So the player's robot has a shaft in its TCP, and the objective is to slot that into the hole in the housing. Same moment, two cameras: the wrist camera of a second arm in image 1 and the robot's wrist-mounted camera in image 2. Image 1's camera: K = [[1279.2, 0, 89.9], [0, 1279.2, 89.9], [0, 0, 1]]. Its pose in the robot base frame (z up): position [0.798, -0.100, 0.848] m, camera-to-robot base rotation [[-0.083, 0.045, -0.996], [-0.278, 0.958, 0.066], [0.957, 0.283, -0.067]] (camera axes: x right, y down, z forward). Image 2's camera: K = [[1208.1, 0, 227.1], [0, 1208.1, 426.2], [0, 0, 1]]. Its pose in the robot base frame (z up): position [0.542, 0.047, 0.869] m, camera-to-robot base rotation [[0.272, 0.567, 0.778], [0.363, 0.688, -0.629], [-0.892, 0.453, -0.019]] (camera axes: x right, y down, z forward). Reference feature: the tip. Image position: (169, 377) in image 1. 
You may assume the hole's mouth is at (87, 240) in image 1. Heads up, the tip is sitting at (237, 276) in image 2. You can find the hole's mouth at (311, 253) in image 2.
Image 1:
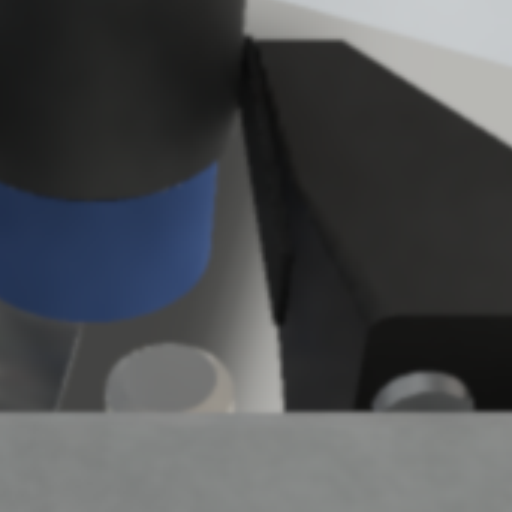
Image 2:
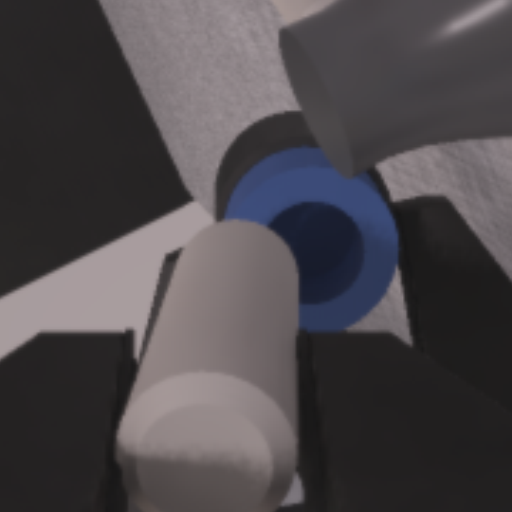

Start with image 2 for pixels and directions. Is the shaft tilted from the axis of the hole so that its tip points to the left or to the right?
right

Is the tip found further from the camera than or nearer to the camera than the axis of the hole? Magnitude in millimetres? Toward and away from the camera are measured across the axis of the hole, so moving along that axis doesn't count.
nearer, 6.4 mm
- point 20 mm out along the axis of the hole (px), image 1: (84, 382)
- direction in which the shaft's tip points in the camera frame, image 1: [-0.05, -0.84, -0.54]
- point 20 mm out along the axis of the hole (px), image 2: (323, 296)
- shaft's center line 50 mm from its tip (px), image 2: (209, 437)
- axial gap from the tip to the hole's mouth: 25.6 mm
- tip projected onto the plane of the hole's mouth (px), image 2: (234, 224)
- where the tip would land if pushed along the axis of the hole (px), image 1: (180, 202)
